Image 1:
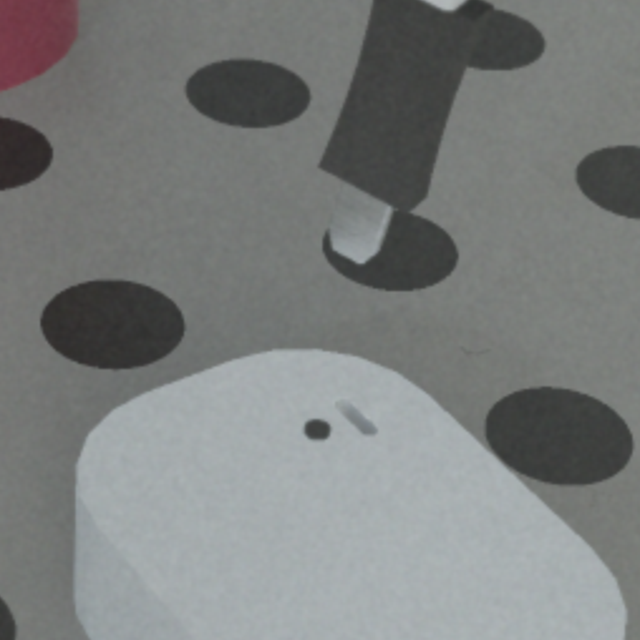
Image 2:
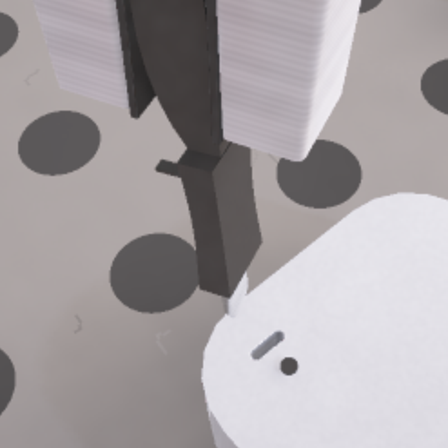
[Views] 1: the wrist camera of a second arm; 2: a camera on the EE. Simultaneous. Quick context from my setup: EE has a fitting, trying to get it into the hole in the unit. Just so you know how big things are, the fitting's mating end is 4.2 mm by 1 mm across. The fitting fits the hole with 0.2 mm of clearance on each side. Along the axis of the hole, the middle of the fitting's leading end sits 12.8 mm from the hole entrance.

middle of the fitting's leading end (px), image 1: [348, 254]
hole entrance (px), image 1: [356, 416]
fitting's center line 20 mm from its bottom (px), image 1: [426, 21]
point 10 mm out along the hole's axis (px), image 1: [369, 311]
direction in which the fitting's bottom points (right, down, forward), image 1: [-0.24, 0.78, 0.58]
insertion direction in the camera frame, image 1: [-0.07, 0.79, 0.62]
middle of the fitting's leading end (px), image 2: [237, 307]
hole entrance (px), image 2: [267, 344]
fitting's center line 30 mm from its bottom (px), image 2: [204, 65]
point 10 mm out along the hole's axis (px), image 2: [265, 301]
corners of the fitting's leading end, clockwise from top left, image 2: [240, 296], [245, 298], [234, 318], [229, 316]
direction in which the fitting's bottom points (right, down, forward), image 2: [0.07, 0.73, 0.68]
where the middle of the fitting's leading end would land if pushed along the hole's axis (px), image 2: [243, 362]
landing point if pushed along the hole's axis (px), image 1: [332, 389]

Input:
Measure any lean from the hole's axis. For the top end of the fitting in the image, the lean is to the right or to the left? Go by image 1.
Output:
right

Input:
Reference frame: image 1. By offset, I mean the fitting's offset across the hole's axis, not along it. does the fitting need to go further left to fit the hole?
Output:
no

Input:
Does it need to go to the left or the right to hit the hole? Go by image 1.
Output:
right

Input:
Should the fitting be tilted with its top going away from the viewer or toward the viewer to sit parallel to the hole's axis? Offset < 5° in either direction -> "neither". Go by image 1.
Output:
neither

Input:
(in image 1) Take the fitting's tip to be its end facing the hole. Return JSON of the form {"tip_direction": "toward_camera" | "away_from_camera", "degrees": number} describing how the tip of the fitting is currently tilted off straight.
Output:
{"tip_direction": "toward_camera", "degrees": 2}

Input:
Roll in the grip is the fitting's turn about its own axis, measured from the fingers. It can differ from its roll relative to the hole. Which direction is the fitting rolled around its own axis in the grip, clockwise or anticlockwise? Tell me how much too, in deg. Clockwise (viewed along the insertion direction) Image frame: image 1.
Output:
0°

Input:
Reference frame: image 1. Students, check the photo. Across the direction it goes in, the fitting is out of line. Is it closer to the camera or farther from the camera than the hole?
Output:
Farther

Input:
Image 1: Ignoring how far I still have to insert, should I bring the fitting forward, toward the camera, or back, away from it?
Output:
I should bring it forward.

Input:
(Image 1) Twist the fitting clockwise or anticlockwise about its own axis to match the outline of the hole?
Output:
clockwise

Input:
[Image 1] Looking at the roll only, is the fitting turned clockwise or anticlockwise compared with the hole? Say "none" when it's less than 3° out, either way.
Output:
anticlockwise

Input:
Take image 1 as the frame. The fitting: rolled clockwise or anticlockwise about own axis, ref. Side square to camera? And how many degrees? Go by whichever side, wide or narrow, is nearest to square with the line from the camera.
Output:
clockwise, 18°
